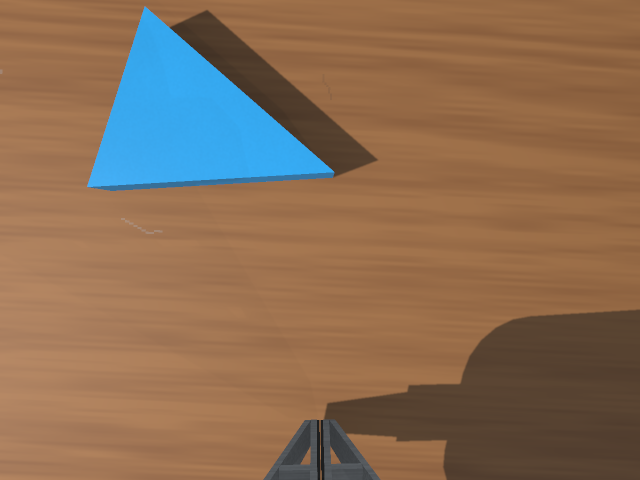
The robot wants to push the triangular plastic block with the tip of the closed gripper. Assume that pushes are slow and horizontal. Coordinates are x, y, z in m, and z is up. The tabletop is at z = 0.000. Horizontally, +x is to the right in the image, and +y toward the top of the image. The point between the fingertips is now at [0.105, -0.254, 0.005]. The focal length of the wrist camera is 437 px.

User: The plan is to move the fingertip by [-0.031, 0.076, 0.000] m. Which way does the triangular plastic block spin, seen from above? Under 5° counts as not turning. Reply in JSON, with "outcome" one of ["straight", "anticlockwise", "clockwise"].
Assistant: {"outcome": "straight"}

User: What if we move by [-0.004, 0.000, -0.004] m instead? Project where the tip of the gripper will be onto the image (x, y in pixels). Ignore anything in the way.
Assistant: [306, 424]
